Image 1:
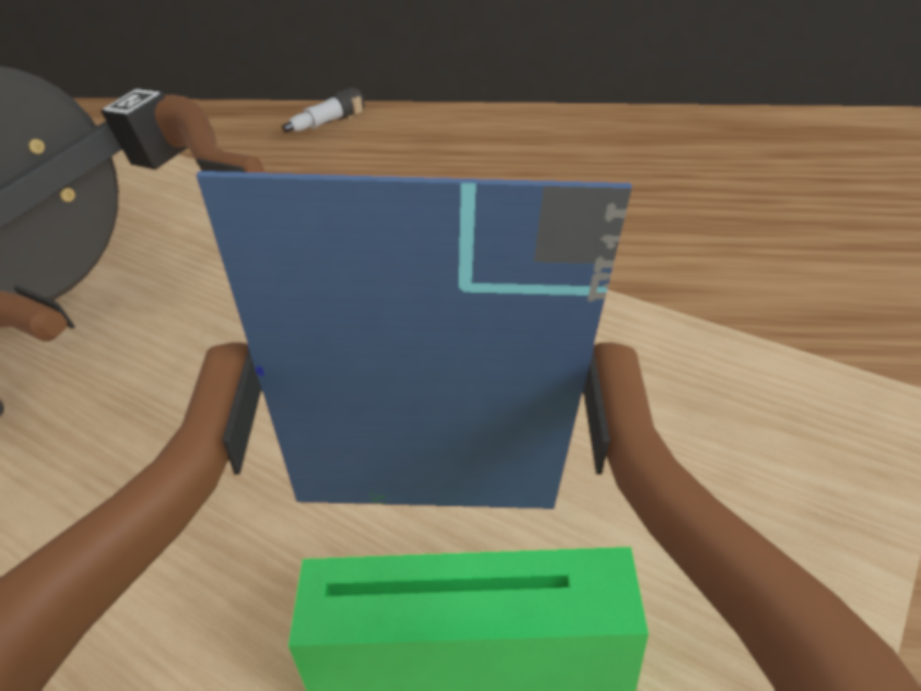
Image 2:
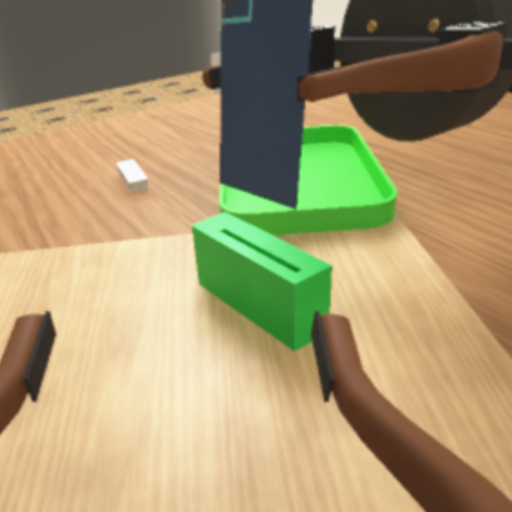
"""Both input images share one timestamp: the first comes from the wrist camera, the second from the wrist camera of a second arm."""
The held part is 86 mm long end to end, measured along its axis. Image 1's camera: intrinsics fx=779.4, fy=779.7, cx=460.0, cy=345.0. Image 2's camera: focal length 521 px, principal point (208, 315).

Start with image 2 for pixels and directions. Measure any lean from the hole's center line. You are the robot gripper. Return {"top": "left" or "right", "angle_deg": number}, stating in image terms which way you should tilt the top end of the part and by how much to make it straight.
{"top": "left", "angle_deg": 5}

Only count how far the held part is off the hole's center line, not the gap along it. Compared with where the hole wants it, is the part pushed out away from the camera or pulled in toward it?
Pulled in

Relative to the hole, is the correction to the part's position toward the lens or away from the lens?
Away from the lens

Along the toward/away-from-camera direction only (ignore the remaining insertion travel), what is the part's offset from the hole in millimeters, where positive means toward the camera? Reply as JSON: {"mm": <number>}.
{"mm": 3}

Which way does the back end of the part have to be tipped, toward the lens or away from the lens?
Toward the lens
